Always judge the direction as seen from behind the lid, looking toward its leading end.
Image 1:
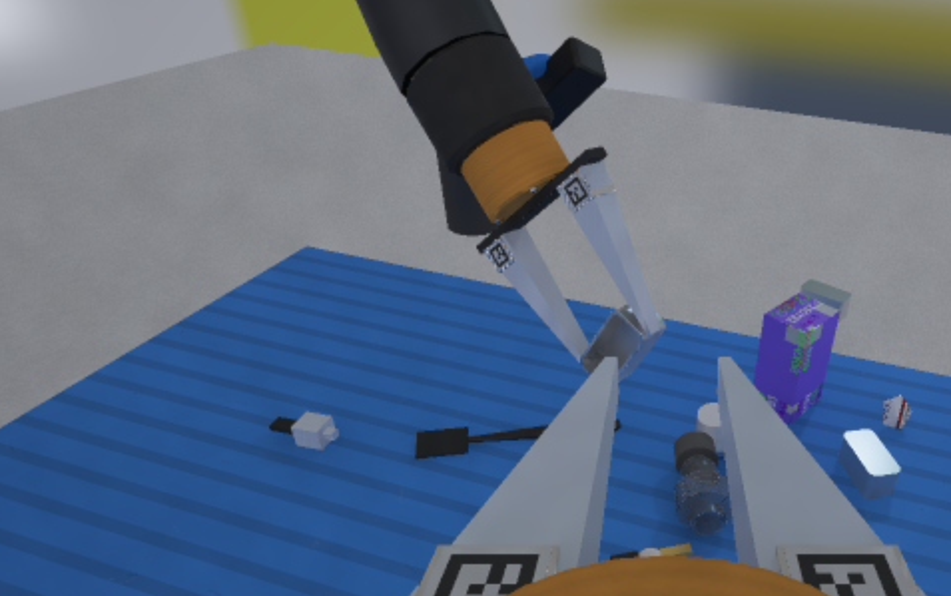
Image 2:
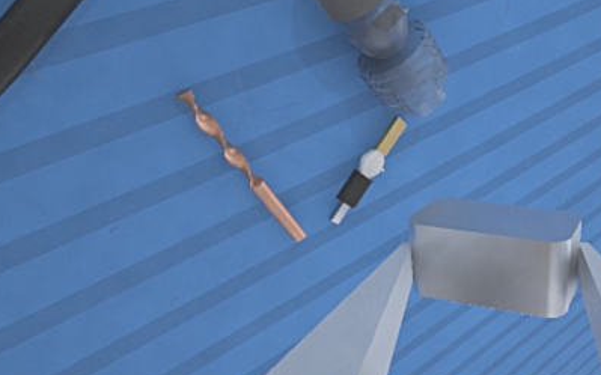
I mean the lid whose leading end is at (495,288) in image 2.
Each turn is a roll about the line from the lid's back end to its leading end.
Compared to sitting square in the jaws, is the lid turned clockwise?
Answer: yes
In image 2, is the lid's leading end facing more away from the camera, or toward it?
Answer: away
